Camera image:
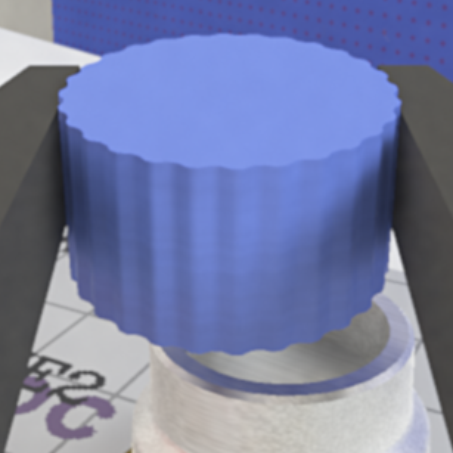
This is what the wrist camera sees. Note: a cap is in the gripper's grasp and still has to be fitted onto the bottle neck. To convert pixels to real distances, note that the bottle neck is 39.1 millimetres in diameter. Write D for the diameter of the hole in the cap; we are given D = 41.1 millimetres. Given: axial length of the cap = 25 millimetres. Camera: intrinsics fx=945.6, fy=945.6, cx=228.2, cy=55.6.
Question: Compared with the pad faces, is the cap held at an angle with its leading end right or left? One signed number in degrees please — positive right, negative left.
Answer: 0.0

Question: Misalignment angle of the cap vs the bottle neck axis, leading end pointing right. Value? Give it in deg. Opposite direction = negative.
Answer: -0.4

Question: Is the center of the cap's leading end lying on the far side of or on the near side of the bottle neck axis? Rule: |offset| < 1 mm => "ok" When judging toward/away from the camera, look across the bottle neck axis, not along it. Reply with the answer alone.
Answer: near side

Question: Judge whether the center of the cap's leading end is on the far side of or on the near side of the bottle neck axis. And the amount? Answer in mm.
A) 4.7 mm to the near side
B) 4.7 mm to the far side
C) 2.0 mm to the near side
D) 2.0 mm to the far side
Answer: C

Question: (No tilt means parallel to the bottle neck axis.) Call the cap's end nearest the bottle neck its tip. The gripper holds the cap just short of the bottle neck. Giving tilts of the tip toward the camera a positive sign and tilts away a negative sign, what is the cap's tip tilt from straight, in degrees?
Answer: -7.2°

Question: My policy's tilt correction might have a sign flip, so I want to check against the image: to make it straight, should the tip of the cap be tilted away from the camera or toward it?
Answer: The tip should be tilted toward the camera.
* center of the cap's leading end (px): [229, 252]
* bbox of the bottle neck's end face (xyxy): [154, 265, 409, 395]
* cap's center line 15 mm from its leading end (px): [229, 159]
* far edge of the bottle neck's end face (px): [278, 265]
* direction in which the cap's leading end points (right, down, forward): [0.00, 0.93, 0.36]
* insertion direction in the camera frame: [0.00, 0.97, 0.23]
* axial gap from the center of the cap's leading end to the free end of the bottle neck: 12.0 mm
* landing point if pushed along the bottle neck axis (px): [229, 328]
